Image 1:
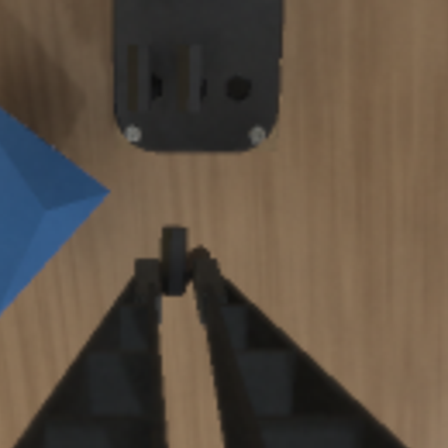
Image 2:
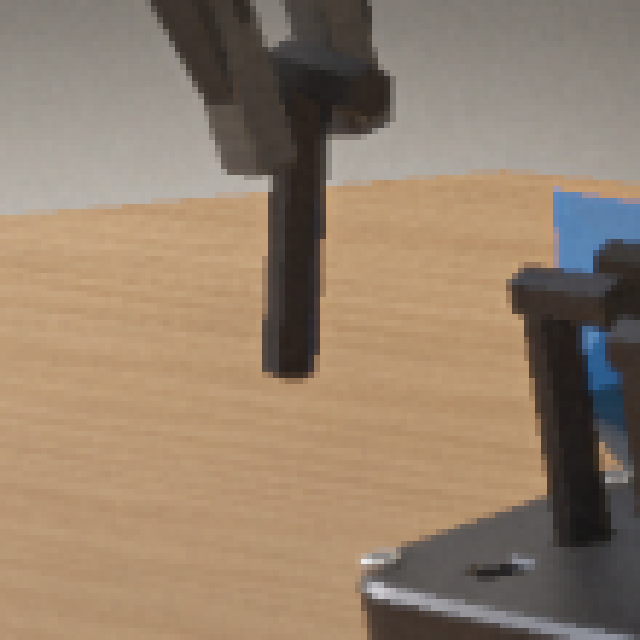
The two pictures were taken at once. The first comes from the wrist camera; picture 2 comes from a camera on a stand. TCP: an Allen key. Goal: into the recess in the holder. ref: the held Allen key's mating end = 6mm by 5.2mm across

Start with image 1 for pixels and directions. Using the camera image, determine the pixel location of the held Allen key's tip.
(200, 256)

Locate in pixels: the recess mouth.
(237, 88)

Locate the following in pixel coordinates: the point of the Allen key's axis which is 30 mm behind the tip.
(175, 277)

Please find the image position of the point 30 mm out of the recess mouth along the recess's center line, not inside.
(239, 99)

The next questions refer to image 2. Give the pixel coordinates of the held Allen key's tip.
(289, 374)

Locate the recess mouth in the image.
(499, 567)

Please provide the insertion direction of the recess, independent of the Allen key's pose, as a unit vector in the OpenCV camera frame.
[0.08, 0.93, 0.36]

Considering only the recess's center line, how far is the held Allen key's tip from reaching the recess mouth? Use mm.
14 mm

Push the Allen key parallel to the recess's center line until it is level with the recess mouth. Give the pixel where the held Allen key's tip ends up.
(309, 496)

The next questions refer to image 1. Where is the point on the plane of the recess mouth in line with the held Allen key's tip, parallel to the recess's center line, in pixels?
(201, 242)

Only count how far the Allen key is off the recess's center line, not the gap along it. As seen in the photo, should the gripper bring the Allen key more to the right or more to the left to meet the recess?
It should bring it more to the right.

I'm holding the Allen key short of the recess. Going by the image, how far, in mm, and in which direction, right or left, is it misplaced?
8 mm, left

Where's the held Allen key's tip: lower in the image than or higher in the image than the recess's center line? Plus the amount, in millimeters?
lower, 42 mm

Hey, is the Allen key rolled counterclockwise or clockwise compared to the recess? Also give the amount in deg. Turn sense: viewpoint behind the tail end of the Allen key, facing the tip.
Unclear from this view: probably between 20° clockwise and 15° counterclockwise. I'd look again from closer, or from another side.

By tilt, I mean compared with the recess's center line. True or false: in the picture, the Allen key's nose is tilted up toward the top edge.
False

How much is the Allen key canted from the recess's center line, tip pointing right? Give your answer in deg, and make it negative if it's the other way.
9
